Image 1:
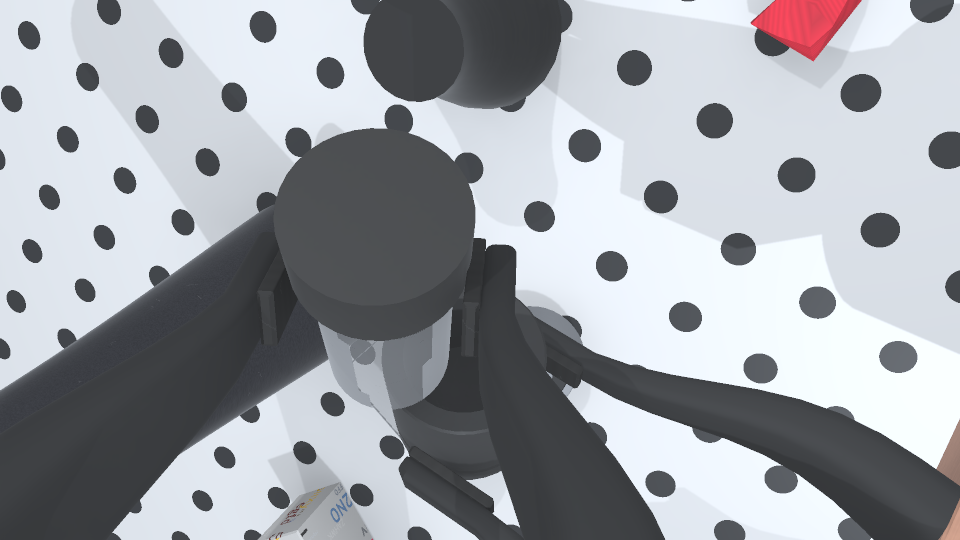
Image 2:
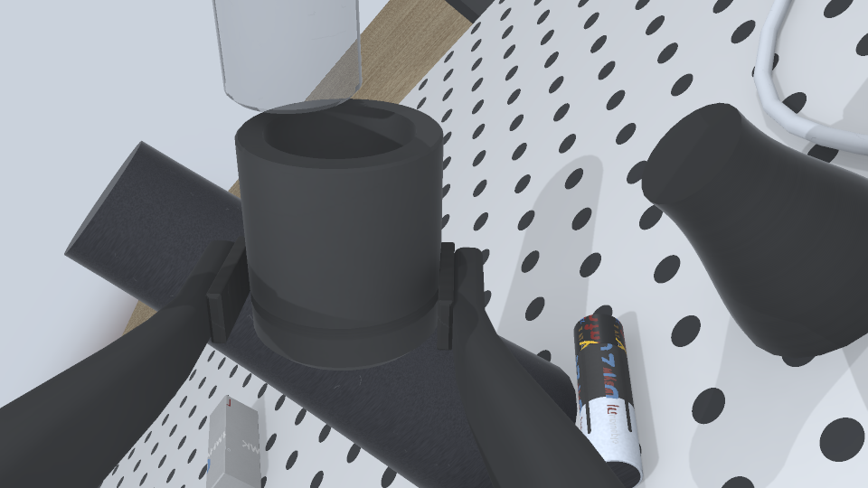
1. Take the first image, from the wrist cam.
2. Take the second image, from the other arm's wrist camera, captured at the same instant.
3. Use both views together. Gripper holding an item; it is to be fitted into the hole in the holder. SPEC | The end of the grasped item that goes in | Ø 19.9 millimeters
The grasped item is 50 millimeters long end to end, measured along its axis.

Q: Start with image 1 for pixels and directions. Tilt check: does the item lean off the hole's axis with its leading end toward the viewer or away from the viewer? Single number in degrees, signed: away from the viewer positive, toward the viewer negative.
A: 3

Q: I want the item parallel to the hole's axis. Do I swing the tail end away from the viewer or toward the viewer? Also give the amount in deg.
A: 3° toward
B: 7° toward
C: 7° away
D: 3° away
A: D
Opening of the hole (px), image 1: (464, 353)
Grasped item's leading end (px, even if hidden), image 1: (389, 354)
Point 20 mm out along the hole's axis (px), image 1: (462, 304)
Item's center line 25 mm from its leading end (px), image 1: (383, 296)
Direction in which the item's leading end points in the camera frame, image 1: [-0.06, 0.42, 0.91]
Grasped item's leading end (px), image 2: (294, 89)
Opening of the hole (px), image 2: (340, 130)
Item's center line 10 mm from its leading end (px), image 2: (288, 22)
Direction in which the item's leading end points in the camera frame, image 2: [-0.01, 0.85, 0.53]
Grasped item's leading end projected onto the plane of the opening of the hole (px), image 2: (295, 106)
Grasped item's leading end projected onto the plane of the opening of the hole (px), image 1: (390, 359)

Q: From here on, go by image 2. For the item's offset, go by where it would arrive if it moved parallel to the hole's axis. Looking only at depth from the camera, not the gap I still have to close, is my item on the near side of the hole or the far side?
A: It's on the far side.

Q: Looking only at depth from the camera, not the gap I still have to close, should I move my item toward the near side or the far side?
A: Toward the near side.
